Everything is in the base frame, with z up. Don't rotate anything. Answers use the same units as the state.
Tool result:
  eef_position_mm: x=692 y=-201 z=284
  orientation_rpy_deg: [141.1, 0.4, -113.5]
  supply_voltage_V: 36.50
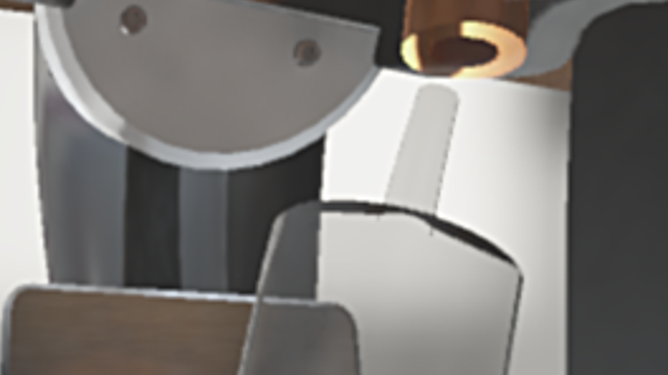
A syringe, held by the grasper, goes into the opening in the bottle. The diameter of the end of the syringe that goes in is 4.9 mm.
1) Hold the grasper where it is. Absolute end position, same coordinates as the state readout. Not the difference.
x=692 y=-201 z=284
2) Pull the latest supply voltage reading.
36.50 V
